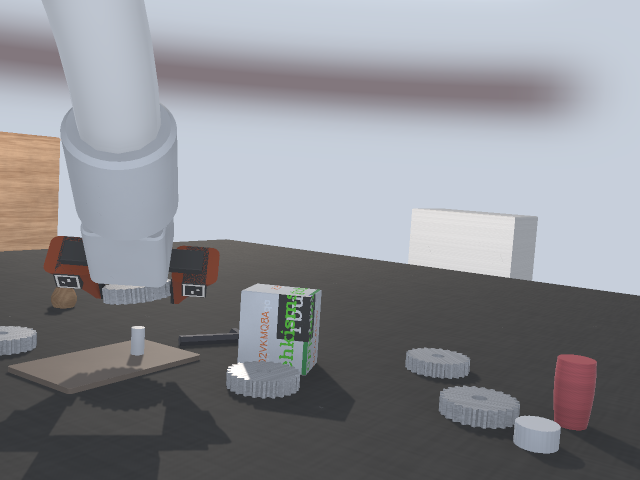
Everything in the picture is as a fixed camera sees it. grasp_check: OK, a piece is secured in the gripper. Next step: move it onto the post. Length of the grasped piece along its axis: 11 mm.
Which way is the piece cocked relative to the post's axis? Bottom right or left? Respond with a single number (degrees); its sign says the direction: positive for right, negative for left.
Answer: 8
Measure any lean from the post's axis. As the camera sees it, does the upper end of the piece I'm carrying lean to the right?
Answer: No
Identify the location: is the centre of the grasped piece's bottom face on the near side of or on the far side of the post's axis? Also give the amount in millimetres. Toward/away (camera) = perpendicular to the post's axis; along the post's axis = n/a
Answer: Can't tell exactly from this view: somewhere between 9.0 mm to the near side and 5.0 mm to the far side. A closer look or another angle would help.
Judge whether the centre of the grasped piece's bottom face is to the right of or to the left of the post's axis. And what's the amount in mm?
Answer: Left, 0.9 mm
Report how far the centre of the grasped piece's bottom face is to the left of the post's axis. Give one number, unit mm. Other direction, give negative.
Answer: 0.9
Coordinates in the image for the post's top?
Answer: [138, 327]
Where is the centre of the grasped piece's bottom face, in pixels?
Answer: [138, 297]
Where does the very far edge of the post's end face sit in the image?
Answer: [138, 325]
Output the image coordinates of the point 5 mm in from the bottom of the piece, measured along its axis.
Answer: [137, 291]
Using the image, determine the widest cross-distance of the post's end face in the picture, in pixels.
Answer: 13 px
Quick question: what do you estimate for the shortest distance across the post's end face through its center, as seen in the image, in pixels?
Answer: 3 px
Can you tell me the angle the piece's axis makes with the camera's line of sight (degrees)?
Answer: 81°
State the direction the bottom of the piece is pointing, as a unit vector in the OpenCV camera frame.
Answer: [0.08, 0.99, 0.10]
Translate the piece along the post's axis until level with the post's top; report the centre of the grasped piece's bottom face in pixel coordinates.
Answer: [137, 327]
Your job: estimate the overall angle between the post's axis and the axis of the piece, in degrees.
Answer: 8°
